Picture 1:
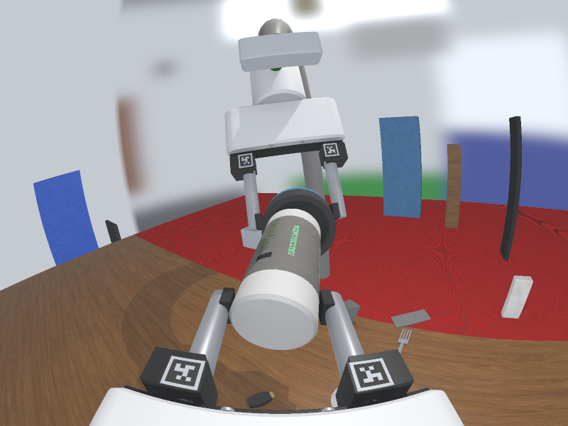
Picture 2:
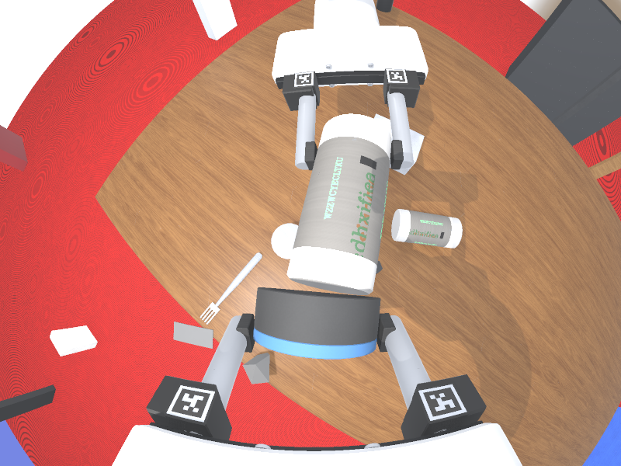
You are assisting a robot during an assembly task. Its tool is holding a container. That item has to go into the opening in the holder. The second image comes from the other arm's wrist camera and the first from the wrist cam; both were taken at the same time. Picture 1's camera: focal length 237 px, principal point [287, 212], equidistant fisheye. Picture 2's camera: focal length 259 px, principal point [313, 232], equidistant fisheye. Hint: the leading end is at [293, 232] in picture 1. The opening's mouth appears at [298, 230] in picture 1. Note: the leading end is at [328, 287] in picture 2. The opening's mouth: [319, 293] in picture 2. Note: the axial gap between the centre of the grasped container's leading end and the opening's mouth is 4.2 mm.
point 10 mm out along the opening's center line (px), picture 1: [299, 235]
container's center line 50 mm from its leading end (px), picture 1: [286, 264]
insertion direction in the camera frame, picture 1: [0.02, -0.32, 0.95]
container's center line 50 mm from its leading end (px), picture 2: [344, 209]
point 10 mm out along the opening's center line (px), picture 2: [320, 276]
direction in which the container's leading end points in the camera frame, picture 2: [-0.21, 0.93, -0.29]
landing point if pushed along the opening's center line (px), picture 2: [328, 294]
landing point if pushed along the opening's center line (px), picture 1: [293, 231]
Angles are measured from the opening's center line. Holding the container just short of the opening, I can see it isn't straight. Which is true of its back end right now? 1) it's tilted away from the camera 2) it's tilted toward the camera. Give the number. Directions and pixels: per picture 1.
1
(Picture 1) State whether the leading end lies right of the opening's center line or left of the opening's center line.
left
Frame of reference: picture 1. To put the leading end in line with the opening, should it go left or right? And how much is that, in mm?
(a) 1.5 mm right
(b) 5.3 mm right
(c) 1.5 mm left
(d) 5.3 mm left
b
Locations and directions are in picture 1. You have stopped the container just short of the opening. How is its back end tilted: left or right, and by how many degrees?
Left, 6.6°
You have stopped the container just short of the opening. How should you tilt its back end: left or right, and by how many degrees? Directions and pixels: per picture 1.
Right, 6.6°
